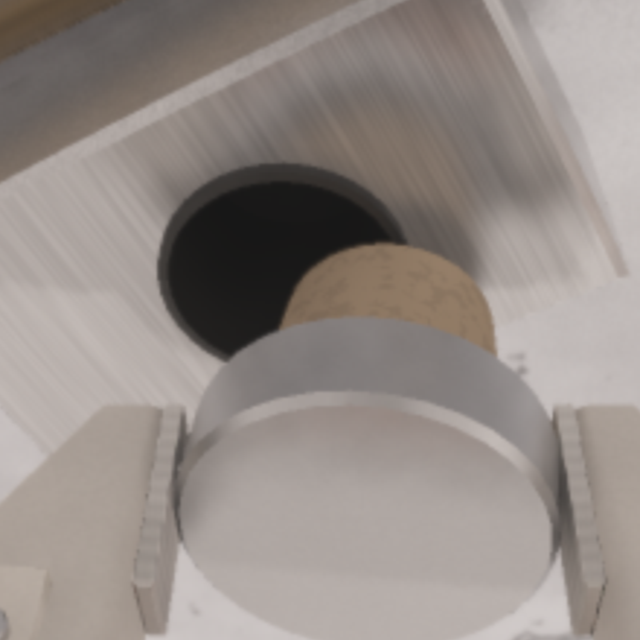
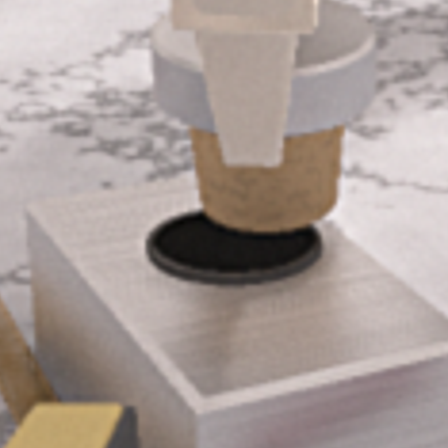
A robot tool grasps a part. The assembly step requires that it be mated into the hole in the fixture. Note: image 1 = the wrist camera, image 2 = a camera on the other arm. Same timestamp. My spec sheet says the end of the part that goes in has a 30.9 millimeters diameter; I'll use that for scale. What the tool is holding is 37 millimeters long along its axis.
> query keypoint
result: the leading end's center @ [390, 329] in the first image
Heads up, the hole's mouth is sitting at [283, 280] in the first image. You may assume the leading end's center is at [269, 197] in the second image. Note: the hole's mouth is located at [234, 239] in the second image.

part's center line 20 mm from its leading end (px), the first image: [377, 434]
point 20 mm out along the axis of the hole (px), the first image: [276, 383]
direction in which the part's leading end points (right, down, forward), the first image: [0.09, -0.57, 0.82]
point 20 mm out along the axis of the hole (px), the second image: [233, 143]
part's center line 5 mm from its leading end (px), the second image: [268, 175]
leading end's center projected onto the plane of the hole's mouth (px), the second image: [269, 211]
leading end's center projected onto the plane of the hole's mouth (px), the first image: [389, 314]
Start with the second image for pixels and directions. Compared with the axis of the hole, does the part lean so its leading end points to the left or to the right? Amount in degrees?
1 degree right
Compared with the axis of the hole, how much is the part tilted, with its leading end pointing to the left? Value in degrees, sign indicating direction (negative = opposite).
-1
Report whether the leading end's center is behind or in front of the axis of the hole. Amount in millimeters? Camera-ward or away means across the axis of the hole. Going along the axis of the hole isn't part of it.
13.7 mm behind
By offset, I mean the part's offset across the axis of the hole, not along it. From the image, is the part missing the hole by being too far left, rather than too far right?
No
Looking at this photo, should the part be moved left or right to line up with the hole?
It should be moved left.
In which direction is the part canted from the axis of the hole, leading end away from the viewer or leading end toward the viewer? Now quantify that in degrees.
6 degrees away
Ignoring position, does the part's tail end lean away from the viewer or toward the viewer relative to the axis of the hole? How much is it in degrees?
6 degrees toward
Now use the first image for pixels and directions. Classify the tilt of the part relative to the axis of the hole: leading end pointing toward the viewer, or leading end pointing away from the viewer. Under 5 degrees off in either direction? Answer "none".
none
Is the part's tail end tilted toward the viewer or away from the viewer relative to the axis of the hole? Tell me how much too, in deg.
1 degree toward
